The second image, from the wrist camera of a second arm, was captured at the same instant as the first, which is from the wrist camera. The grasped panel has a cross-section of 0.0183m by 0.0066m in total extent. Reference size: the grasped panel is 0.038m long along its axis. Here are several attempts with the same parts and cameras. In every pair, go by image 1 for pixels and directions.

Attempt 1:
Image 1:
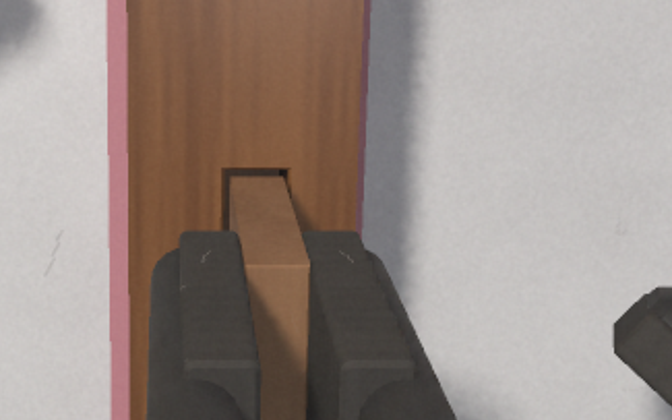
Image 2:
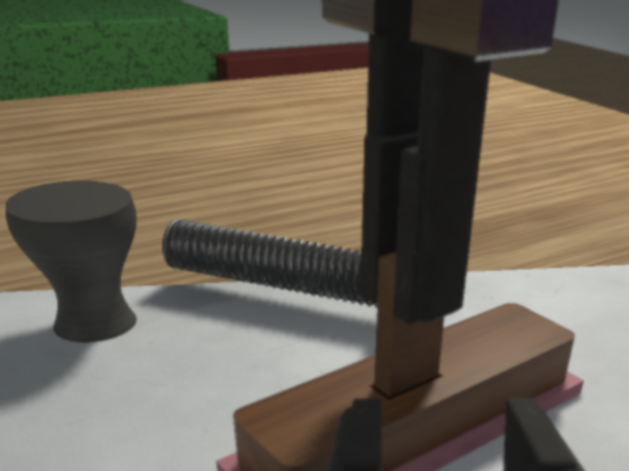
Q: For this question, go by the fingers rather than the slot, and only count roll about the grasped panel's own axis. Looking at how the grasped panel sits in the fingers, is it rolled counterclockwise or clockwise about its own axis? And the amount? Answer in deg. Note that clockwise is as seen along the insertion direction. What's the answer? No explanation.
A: 0 deg

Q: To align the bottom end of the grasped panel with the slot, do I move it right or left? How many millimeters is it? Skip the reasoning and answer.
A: 0 mm

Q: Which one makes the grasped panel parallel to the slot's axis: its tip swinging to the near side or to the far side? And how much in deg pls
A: 0 deg

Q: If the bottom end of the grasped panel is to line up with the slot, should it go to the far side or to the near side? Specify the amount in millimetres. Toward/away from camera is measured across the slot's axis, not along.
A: 0 mm
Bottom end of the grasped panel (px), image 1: (255, 246)
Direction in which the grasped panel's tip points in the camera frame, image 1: [0.00, -0.28, 0.96]

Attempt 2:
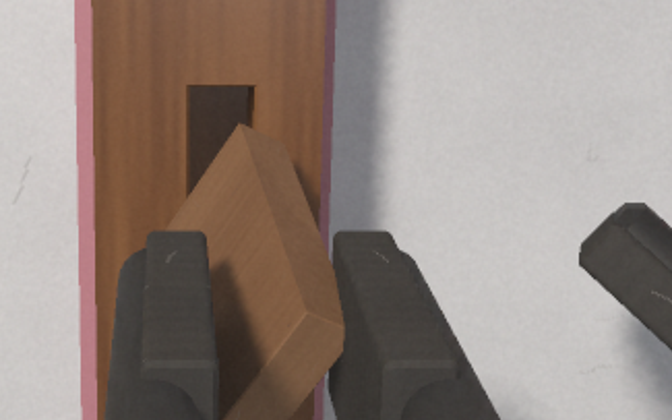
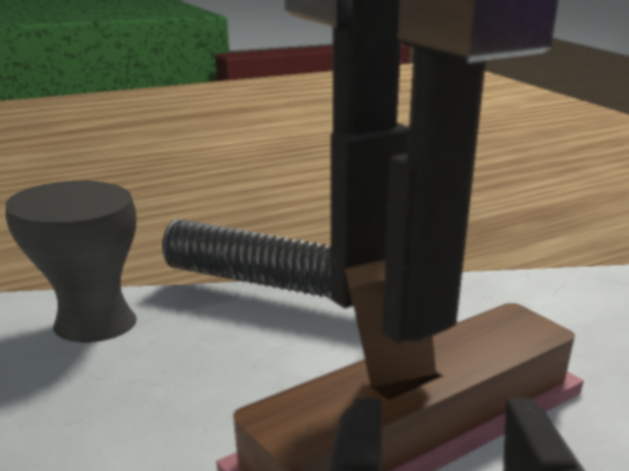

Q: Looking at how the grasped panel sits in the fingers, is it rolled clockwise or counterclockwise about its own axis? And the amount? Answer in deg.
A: 31 deg clockwise

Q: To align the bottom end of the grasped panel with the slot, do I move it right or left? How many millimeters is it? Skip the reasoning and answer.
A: 0 mm

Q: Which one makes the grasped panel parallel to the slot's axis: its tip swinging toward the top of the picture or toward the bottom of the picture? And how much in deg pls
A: 19 deg down

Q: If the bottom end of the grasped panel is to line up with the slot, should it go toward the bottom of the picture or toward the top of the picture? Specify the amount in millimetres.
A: 2 mm up
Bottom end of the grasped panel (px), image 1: (221, 189)
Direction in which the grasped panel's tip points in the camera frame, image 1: [-0.14, -0.57, 0.81]
